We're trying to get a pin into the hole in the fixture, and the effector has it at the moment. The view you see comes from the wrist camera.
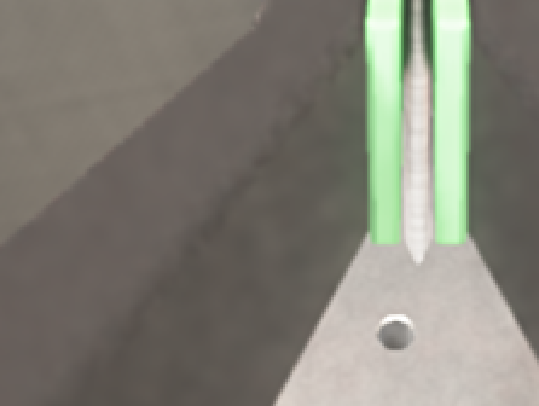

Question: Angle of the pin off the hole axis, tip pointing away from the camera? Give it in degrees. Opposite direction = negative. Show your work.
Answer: If it were straight, the pin would be seen about 37° from end-on
It's seen about 37° from end-on
Its tail end leans 37 - 37 = 0°
=> 0
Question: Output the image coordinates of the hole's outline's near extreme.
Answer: [395, 349]
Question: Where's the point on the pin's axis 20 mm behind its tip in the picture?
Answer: [418, 128]
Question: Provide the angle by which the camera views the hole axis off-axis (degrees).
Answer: 34°
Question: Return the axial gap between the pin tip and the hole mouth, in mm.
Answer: 12.5 mm
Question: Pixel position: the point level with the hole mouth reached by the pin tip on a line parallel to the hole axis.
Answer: [418, 335]
